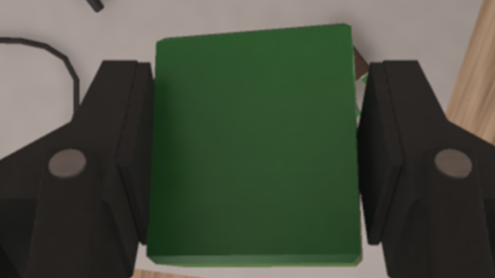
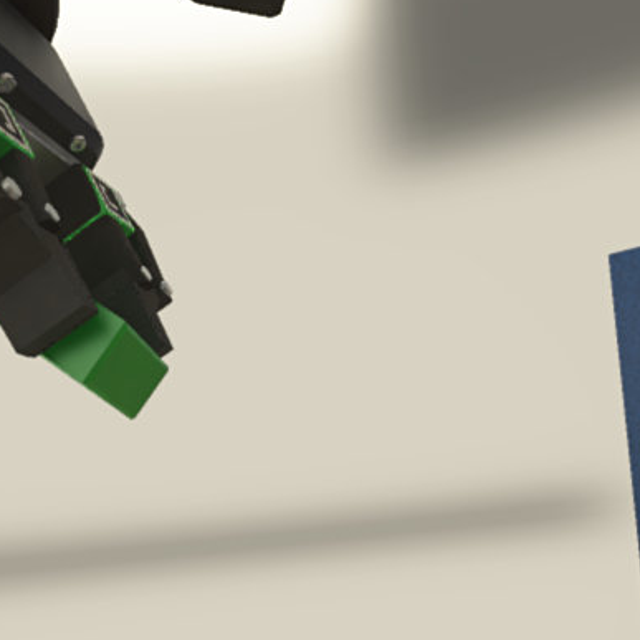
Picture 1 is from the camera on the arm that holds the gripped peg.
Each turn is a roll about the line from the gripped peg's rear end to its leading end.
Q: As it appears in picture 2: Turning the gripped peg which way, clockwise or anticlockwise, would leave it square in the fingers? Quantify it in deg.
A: Anticlockwise, 11°
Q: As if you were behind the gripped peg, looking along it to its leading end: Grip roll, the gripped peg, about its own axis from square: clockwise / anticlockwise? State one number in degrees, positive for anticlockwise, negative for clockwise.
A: 11
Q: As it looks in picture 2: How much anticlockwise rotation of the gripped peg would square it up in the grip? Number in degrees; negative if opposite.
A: 11
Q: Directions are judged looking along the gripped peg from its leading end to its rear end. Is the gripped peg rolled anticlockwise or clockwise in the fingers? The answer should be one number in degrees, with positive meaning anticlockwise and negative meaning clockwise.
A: -11
